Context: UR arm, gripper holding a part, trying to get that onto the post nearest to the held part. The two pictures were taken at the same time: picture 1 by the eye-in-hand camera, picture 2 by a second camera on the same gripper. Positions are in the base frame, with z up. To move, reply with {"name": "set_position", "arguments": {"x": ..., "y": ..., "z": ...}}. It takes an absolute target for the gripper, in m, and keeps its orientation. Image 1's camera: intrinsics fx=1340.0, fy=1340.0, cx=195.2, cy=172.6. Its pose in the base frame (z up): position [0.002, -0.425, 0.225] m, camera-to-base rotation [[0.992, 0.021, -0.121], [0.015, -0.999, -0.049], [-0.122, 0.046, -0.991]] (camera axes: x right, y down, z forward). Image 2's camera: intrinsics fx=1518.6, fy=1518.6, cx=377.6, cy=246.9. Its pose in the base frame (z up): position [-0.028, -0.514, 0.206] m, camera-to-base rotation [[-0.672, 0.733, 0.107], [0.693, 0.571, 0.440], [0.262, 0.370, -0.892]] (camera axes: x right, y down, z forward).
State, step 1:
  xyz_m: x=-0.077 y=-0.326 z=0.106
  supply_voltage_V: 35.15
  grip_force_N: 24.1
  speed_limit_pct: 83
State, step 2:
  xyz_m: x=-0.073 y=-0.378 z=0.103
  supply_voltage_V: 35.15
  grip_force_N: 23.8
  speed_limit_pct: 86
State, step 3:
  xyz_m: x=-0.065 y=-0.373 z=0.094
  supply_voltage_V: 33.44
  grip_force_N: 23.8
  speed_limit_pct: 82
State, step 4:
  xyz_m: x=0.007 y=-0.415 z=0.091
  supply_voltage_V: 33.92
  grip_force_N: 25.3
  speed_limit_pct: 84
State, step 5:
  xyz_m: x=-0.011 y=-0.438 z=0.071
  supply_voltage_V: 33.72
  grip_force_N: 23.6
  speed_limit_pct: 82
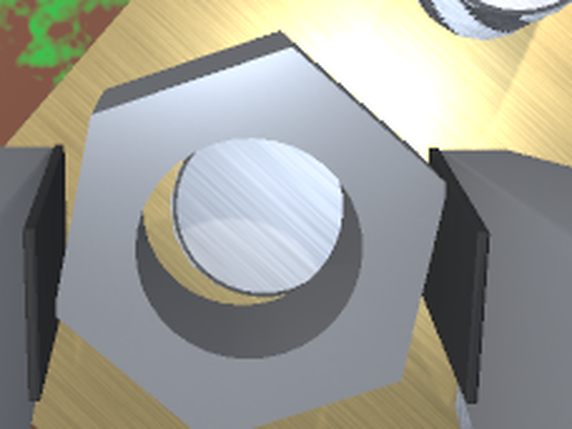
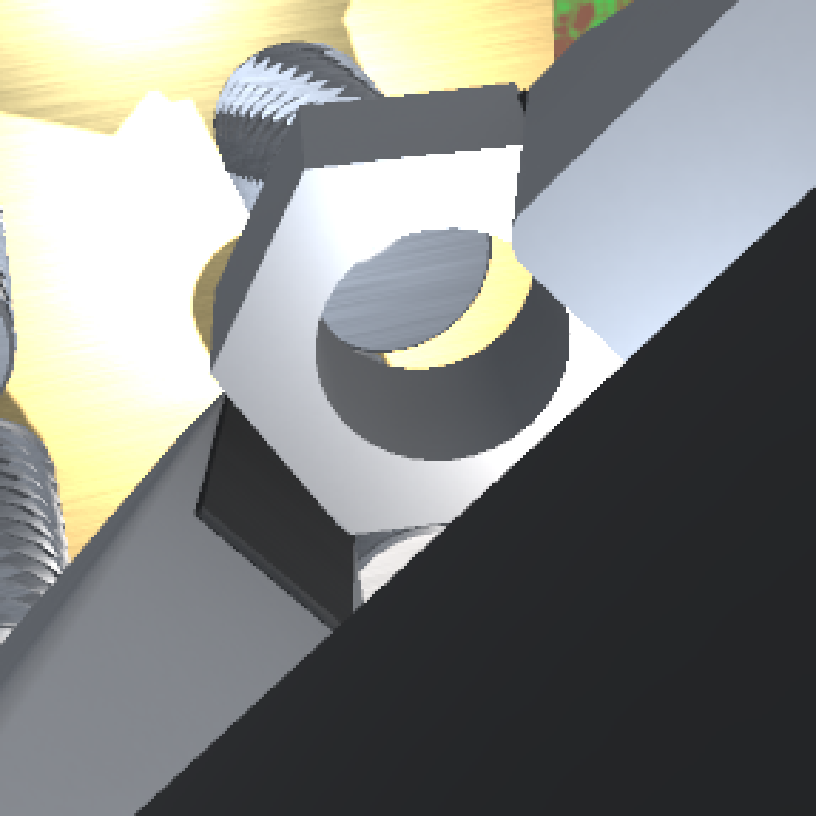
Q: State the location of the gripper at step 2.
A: x=-0.073 y=-0.378 z=0.103
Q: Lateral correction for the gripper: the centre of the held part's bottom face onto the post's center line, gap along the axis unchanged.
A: {"name": "set_position", "arguments": {"x": -0.009, "y": -0.438, "z": 0.071}}
